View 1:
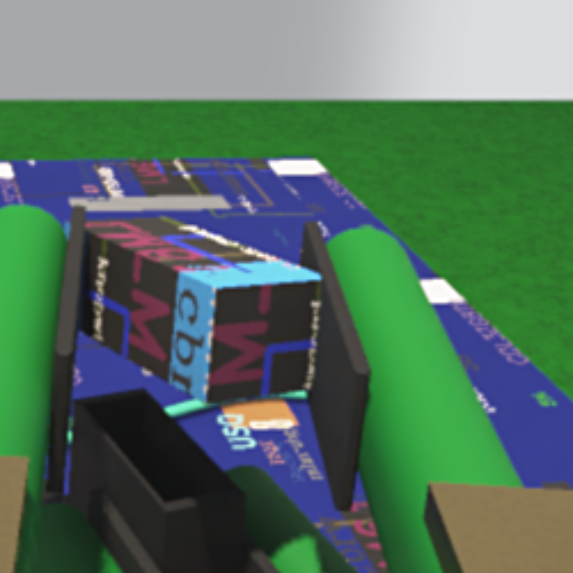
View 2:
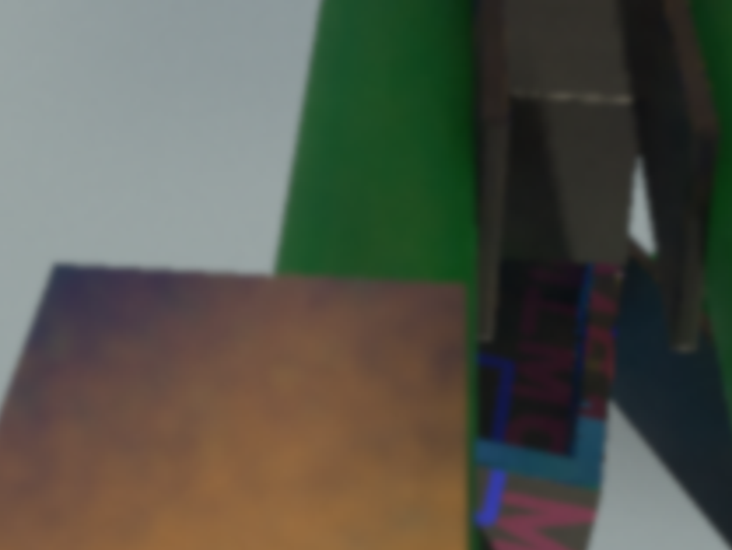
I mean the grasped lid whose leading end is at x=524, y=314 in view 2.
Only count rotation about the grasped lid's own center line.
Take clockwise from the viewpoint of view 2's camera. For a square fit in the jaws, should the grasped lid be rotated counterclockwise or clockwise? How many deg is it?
Counterclockwise, 31°

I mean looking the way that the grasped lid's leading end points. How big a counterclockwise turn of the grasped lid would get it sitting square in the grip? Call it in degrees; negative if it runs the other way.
-31

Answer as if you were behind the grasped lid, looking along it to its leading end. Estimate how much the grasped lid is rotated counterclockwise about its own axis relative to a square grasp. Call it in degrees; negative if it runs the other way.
31

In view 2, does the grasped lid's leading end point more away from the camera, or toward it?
Toward
